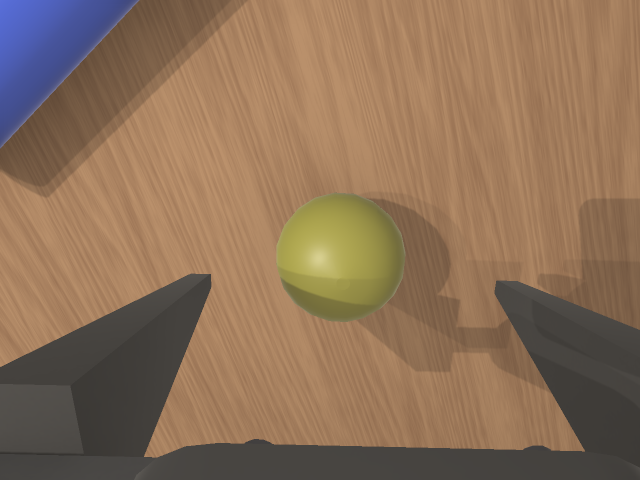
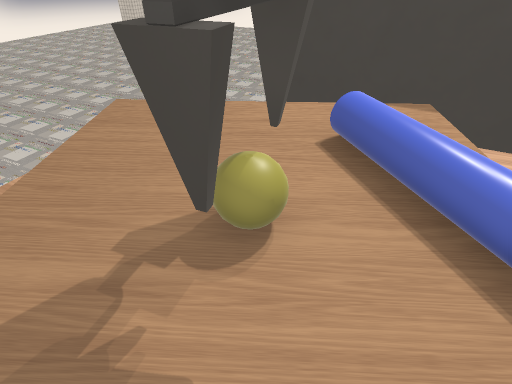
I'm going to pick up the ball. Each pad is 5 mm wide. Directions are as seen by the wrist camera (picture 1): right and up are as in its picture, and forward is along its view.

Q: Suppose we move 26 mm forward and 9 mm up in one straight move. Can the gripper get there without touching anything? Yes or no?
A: Yes

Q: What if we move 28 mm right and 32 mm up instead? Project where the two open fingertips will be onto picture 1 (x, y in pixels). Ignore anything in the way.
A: [305, 172] and [589, 178]
